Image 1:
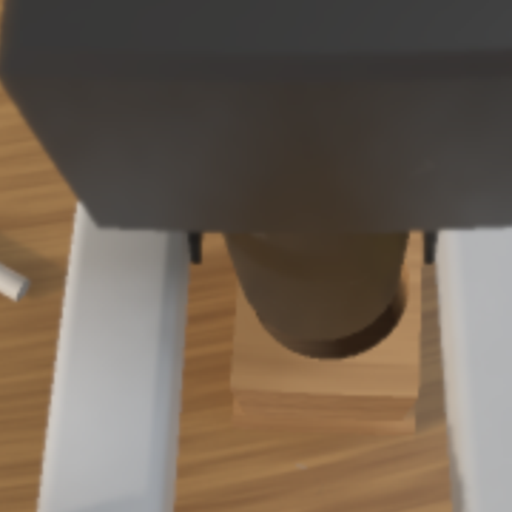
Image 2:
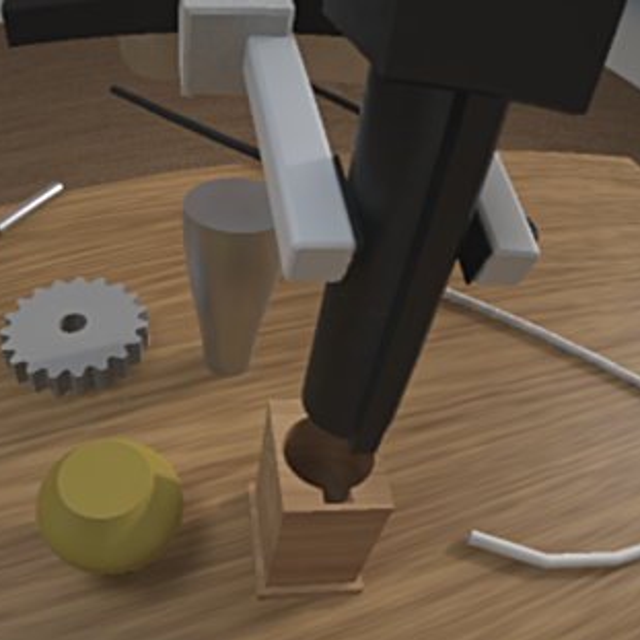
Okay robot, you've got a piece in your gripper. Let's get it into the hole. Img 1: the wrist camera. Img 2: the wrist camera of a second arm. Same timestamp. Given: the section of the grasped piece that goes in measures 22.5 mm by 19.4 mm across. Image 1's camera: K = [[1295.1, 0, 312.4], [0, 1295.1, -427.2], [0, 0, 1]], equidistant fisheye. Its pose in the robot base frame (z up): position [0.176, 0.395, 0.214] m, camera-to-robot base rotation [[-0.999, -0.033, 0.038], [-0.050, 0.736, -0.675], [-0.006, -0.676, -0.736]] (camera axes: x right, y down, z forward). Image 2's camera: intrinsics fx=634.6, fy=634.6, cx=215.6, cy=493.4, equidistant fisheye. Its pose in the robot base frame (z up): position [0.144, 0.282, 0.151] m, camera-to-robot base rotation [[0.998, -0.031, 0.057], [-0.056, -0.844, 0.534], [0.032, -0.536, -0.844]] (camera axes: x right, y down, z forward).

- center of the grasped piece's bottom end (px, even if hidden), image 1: (319, 264)
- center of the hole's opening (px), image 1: (329, 284)
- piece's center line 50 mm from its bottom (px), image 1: (311, 140)
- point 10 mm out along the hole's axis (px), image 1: (330, 269)
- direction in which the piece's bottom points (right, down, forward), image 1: [0.02, 0.68, 0.73]
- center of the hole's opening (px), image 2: (329, 451)
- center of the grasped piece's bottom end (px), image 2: (348, 403)
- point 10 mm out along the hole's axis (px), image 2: (337, 422)
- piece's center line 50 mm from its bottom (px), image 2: (412, 187)
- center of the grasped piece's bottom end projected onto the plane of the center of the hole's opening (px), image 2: (334, 449)
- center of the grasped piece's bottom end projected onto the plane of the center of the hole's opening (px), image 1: (319, 287)
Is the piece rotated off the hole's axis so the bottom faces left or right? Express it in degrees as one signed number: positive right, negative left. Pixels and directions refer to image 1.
1
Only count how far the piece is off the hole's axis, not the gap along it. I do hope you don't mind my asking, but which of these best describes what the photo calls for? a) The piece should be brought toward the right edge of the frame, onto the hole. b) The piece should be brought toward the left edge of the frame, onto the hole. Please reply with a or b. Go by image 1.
a
